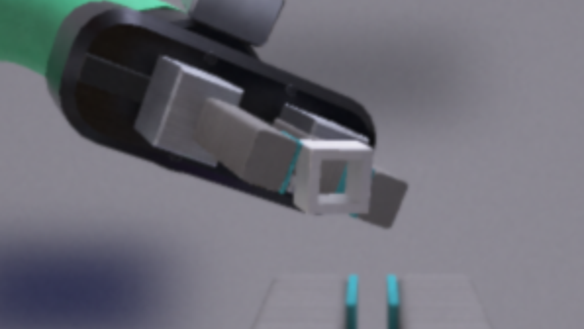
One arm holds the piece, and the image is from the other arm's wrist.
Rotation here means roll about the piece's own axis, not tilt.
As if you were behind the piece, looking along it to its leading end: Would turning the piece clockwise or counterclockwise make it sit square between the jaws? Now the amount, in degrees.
counterclockwise, 19°
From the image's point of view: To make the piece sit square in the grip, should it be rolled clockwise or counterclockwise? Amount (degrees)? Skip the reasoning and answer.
clockwise, 19°
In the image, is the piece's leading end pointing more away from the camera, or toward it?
toward
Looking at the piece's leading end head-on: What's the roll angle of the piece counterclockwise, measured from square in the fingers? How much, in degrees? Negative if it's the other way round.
19
